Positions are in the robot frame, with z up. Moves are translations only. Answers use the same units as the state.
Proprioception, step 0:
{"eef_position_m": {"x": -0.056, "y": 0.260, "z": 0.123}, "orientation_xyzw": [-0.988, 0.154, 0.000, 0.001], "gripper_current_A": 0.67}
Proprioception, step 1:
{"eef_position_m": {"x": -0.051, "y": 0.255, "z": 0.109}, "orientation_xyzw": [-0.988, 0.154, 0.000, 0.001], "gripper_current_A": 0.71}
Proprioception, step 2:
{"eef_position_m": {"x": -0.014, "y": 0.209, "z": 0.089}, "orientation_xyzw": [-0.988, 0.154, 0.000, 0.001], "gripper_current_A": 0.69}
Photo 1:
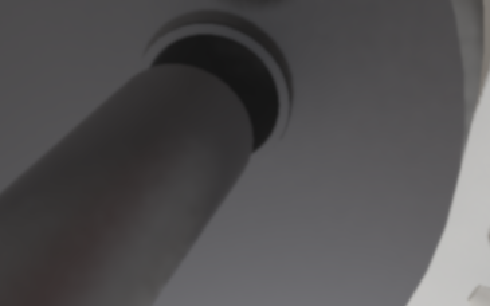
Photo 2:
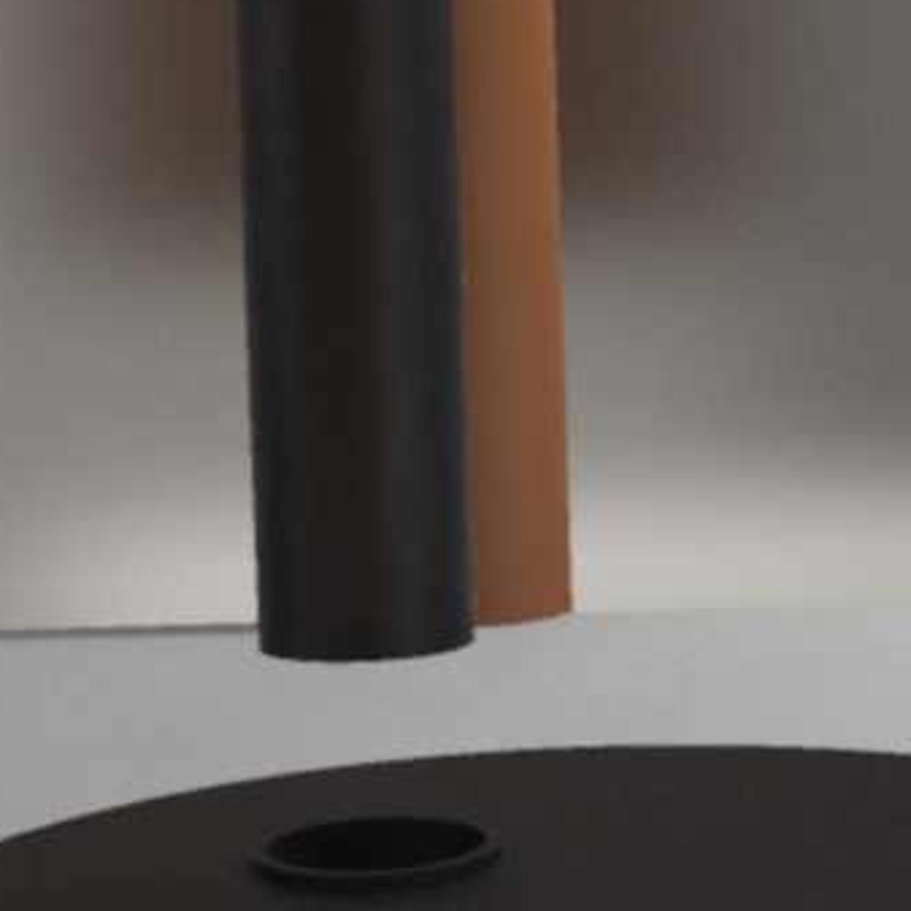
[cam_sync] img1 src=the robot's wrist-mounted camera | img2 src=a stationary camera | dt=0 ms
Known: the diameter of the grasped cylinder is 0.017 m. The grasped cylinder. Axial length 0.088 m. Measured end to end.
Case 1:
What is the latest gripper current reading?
0.69 A
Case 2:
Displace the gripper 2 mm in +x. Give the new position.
{"x": -0.012, "y": 0.209, "z": 0.089}
